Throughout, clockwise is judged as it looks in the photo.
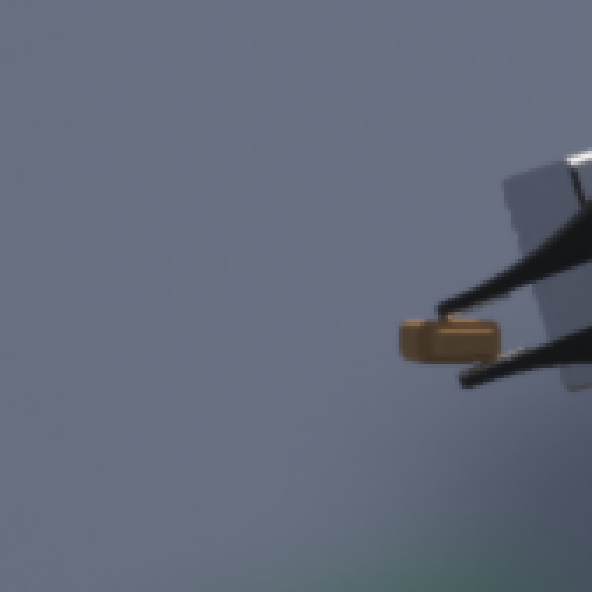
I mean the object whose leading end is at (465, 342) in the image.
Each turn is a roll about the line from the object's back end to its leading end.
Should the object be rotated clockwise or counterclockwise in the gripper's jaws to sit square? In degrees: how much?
18° counterclockwise
